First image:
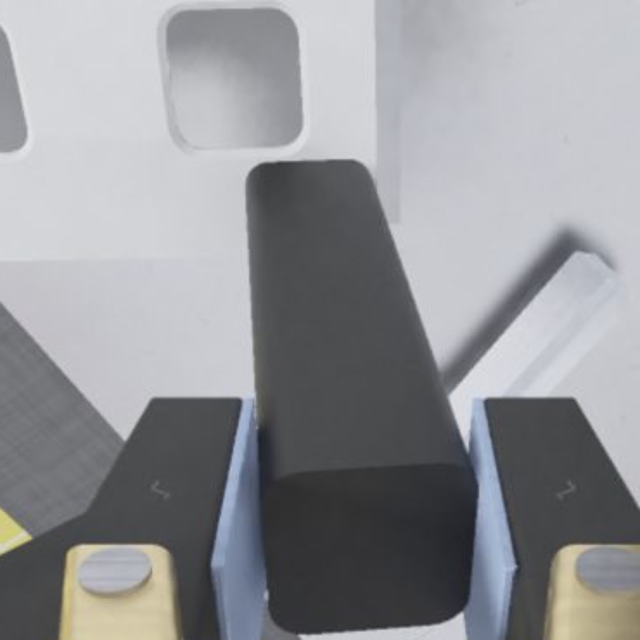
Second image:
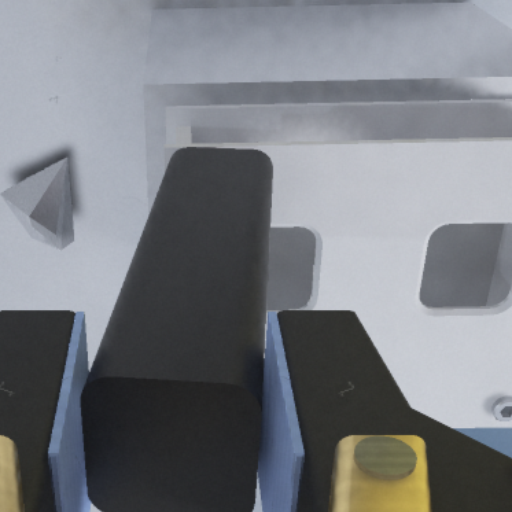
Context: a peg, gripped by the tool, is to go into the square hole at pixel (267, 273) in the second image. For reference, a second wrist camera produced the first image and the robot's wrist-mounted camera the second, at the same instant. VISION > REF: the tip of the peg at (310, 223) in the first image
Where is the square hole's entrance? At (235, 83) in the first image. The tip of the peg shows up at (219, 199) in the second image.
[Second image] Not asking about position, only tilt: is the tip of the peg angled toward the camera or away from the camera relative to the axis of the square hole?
away
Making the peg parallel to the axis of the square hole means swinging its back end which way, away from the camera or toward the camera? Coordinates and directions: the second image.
away
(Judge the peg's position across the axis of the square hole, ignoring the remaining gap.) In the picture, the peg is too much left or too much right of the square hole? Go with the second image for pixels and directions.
Too much left
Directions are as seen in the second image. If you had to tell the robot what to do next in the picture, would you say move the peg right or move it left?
I'd say move it right.
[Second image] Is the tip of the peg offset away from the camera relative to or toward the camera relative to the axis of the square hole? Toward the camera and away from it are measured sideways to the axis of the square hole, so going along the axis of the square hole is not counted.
toward
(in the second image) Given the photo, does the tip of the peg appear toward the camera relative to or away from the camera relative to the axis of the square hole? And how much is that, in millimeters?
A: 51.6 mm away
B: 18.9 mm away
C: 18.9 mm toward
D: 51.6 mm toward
C
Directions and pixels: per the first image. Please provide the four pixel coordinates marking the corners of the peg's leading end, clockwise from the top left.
(242, 162), (372, 157), (371, 279), (251, 284)
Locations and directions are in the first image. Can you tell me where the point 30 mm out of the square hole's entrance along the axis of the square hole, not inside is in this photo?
(207, 145)
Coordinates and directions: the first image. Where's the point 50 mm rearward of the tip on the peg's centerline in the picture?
(343, 406)
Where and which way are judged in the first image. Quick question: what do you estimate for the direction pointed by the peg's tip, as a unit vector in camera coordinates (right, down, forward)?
[-0.11, -0.61, 0.78]
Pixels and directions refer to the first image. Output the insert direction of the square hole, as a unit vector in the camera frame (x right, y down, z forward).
[0.00, -0.59, 0.81]
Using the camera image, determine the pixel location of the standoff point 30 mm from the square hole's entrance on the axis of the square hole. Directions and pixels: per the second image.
(284, 357)
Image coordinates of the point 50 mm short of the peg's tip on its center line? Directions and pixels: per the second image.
(192, 340)
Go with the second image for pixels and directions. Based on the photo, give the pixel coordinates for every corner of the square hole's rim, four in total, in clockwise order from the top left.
(221, 230), (318, 228), (311, 314), (220, 315)
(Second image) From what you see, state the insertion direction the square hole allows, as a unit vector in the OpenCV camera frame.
[0.00, -0.59, 0.81]
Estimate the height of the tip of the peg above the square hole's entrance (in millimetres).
6.3 mm
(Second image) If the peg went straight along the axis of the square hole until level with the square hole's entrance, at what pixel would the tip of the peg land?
(218, 186)
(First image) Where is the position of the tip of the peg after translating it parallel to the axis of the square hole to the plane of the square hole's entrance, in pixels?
(312, 208)
